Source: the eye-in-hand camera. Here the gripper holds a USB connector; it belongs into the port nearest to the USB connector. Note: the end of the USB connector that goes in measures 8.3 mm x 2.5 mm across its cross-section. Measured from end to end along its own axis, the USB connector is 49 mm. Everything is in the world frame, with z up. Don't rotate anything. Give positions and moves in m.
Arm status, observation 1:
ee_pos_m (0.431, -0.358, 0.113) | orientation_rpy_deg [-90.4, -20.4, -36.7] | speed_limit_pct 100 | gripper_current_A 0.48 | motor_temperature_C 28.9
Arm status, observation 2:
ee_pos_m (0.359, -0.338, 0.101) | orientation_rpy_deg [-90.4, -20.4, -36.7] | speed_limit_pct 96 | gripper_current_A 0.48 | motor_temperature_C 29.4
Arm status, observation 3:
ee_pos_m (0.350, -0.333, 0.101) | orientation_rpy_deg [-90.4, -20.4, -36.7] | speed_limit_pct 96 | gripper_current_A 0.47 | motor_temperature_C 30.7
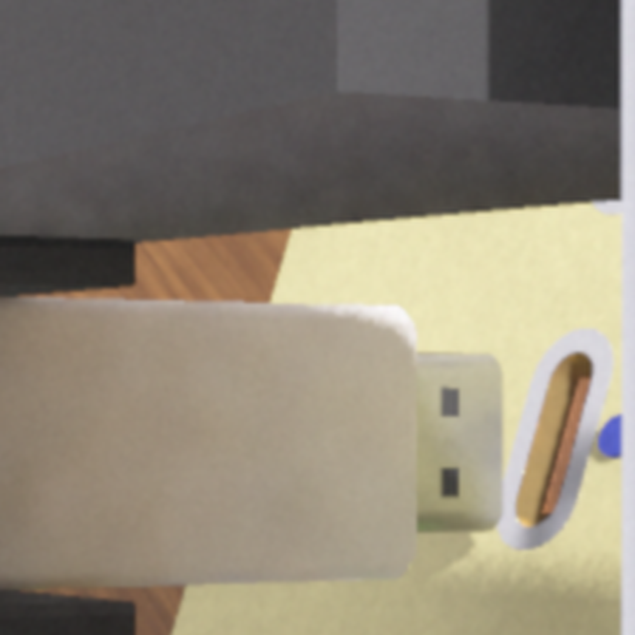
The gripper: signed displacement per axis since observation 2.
(-0.009, 0.005, 0.000)
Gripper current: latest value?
0.47 A
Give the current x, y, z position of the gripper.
(0.350, -0.333, 0.101)
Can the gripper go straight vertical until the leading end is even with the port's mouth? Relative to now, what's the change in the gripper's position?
(0.000, 0.000, -0.003)
